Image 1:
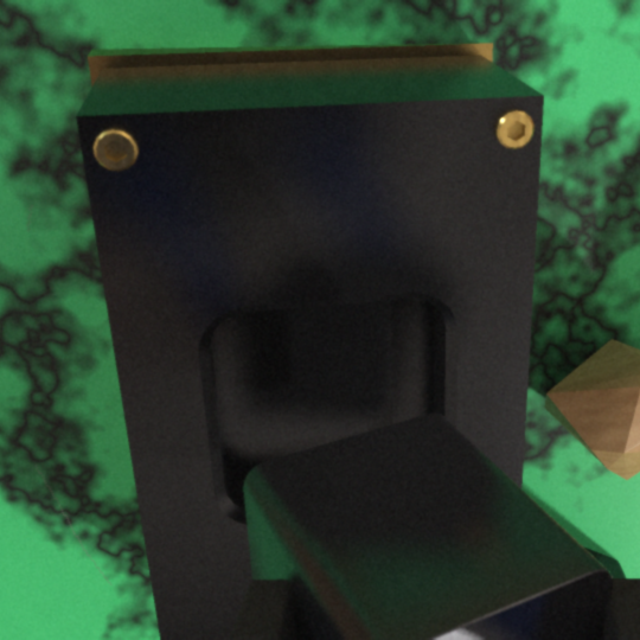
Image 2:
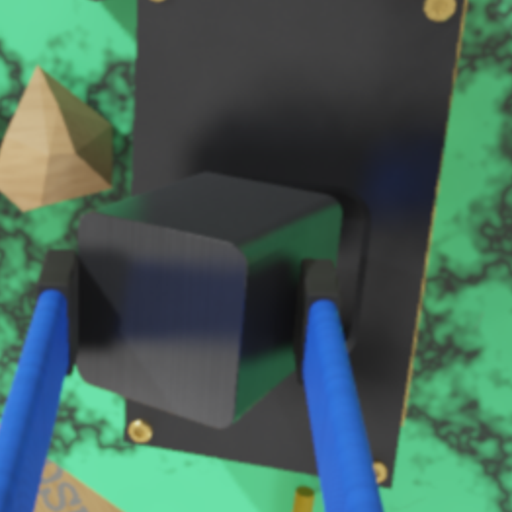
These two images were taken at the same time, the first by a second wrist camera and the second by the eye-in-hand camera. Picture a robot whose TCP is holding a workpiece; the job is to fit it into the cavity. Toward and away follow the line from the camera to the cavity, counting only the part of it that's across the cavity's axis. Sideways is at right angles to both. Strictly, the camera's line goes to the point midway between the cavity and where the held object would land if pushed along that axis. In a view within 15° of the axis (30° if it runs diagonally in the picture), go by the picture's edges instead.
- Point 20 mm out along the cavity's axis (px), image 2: (258, 295)

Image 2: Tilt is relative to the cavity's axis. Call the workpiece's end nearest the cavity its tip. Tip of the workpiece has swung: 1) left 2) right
2

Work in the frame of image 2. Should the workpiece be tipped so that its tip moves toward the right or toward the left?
Its tip should move toward the left.
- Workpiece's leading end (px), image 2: (259, 261)
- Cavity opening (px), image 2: (271, 269)
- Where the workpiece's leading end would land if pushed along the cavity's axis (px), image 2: (273, 234)
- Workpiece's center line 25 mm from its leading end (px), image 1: (420, 615)
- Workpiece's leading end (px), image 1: (353, 526)

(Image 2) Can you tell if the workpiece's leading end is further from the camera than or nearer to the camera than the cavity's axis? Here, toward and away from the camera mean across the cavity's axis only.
Nearer

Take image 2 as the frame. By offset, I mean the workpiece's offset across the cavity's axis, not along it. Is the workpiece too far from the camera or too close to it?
Too close to the camera, by 9 mm.
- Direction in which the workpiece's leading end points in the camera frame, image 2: [0.51, -0.25, 0.82]
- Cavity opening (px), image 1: (335, 414)
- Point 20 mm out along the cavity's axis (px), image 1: (348, 472)
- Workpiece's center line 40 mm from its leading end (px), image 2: (171, 309)
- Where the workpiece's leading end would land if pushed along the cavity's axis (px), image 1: (337, 456)
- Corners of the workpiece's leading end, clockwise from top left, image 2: (195, 169), (344, 197), (325, 355), (185, 316)

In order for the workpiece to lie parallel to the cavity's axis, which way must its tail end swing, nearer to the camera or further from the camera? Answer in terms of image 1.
Nearer
